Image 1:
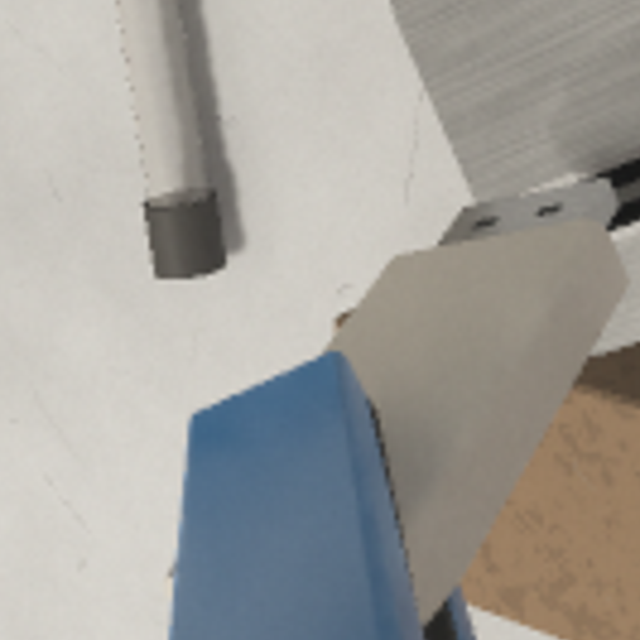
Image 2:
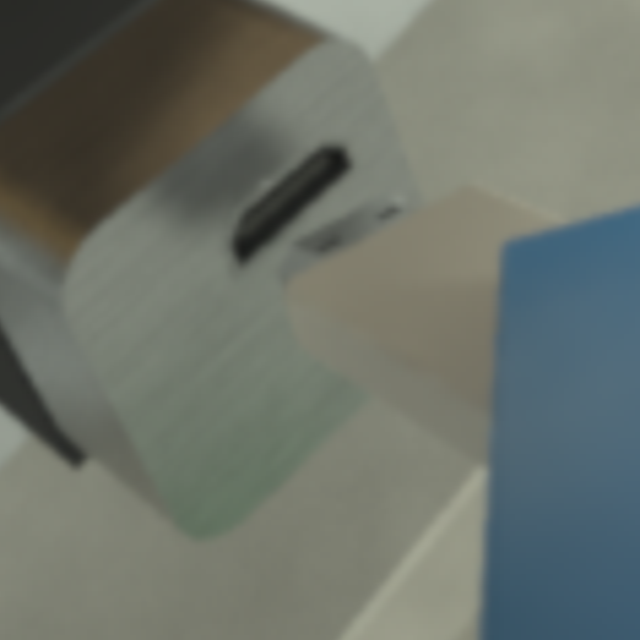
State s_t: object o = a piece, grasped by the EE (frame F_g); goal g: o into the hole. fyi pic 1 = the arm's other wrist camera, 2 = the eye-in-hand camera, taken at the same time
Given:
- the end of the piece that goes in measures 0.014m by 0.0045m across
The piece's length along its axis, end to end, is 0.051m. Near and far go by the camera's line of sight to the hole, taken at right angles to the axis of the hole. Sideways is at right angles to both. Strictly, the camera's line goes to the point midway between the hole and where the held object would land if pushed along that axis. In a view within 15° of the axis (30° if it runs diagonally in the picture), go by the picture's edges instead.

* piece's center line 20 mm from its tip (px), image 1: (458, 346)
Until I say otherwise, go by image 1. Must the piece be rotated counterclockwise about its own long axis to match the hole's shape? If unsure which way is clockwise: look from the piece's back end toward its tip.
yes
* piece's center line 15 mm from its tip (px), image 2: (425, 282)
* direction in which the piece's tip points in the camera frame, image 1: [0.47, -0.46, 0.75]
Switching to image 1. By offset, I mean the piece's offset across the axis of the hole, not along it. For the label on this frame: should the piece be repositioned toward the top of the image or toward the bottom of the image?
Bottom
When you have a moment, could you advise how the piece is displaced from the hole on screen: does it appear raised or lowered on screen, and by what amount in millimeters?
Raised, 1 mm
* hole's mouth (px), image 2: (289, 198)
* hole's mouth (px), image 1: (600, 204)
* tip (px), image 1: (545, 213)
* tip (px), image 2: (344, 240)
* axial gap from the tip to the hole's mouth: 7 mm
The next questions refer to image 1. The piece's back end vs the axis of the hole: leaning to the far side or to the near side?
near side
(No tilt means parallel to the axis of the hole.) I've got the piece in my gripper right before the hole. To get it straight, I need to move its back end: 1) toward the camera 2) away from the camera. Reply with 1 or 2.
2
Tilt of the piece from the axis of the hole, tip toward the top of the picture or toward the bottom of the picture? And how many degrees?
19 deg up
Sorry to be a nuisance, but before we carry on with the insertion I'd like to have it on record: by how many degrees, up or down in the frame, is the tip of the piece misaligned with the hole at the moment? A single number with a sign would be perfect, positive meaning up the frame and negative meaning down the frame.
+19°
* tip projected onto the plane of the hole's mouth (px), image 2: (293, 208)
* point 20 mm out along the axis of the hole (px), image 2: (437, 289)
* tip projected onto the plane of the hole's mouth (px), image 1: (593, 190)
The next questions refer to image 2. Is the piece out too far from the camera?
Yes
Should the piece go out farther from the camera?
No
